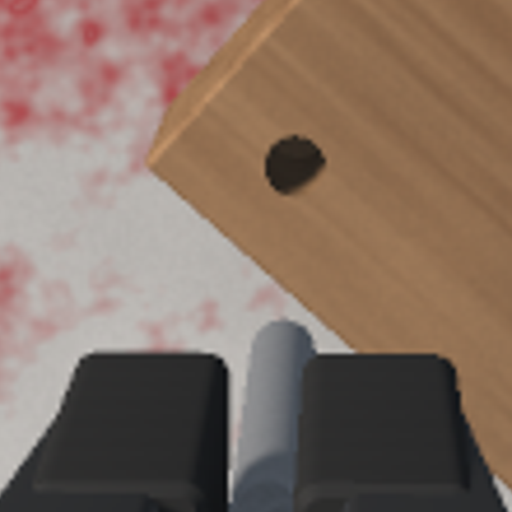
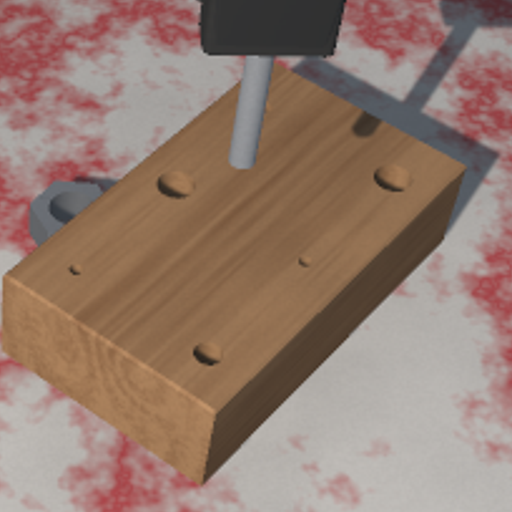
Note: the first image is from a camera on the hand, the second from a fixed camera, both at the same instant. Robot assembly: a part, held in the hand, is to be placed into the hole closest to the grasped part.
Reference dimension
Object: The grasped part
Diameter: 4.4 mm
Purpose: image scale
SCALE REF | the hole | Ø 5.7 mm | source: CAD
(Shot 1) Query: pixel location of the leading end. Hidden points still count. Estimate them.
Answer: (283, 349)

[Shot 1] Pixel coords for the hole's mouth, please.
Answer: (294, 166)

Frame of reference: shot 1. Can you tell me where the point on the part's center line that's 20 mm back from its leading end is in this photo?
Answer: (271, 473)

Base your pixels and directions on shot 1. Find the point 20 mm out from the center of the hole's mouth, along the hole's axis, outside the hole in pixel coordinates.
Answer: (288, 230)

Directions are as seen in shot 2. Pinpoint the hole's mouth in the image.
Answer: (208, 353)

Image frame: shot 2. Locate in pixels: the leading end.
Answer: (241, 162)

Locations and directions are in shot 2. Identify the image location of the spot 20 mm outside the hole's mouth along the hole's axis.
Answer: (221, 279)

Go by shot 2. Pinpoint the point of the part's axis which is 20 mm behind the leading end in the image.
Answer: (258, 64)

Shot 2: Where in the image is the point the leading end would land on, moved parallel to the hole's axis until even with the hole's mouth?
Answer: (208, 351)

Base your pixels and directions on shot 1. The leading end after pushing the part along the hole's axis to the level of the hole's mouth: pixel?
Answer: (300, 166)

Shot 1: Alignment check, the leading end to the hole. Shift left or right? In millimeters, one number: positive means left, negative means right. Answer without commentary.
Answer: 1

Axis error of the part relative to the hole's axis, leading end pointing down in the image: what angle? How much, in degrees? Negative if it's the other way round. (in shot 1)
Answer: 0
